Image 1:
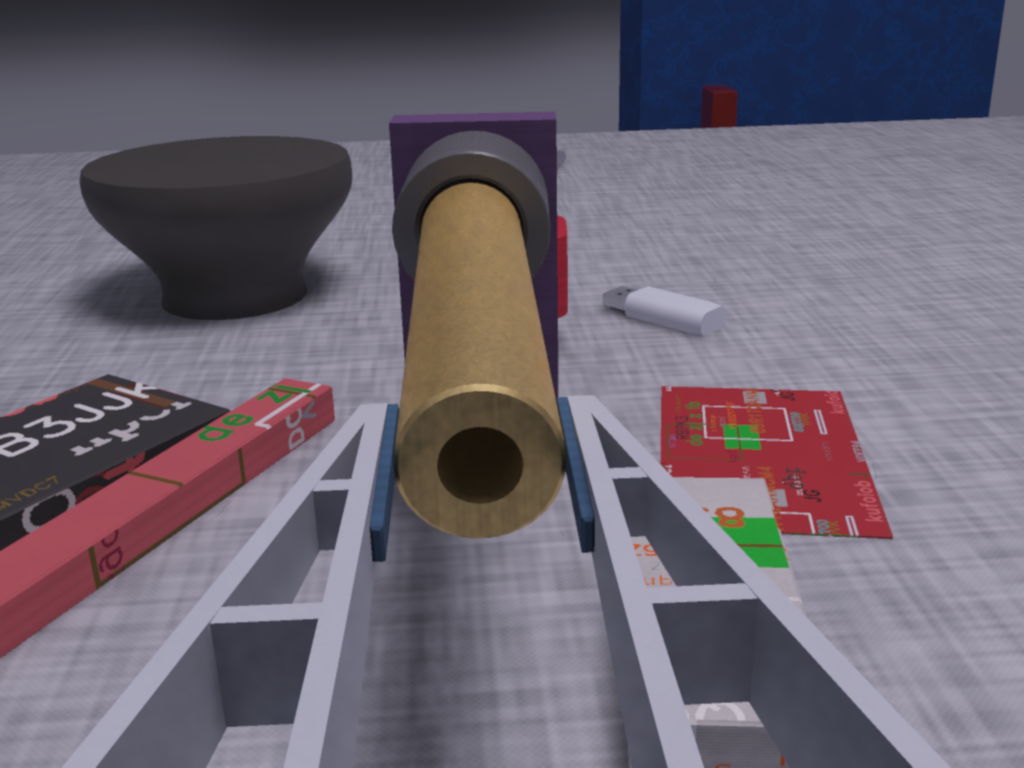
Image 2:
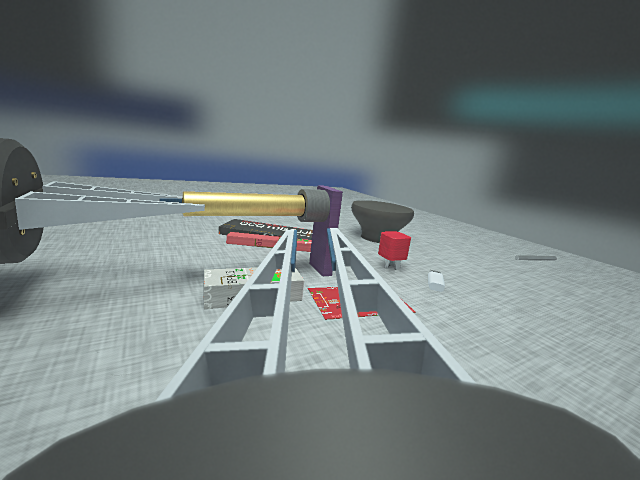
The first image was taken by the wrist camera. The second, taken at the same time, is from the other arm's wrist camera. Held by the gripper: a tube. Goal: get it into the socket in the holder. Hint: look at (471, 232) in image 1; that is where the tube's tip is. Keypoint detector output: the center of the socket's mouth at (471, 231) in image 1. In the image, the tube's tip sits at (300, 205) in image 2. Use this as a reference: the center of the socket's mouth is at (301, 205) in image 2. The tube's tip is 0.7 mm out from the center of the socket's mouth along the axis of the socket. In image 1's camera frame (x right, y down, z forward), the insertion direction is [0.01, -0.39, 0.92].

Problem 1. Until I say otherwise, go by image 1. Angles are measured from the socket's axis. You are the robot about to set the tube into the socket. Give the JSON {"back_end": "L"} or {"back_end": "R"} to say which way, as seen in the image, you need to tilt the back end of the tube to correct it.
{"back_end": "L"}

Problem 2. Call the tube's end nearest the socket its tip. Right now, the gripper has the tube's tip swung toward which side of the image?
Left

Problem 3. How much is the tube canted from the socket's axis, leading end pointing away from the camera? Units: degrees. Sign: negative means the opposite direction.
1
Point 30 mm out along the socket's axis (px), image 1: (464, 272)
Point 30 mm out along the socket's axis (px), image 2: (273, 204)
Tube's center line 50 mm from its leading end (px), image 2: (252, 204)
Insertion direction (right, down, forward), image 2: [0.90, 0.00, 0.43]
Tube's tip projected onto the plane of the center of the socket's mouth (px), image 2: (301, 205)
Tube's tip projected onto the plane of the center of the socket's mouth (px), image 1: (471, 231)
